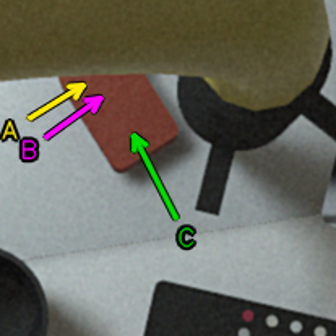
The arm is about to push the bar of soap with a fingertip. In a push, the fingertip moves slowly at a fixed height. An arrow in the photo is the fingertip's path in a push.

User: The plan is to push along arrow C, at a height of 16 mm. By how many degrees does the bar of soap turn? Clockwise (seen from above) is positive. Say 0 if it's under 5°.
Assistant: 0

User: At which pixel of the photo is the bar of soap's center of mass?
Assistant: (118, 106)

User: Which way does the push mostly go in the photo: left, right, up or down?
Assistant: up

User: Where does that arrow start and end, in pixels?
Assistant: From (175, 217) to (134, 135)
